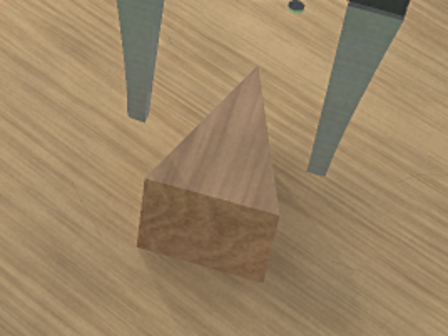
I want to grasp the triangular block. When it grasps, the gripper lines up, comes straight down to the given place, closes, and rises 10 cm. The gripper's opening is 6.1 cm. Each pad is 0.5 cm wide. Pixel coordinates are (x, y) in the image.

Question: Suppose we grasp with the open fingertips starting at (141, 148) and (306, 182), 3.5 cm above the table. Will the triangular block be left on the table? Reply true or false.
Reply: false
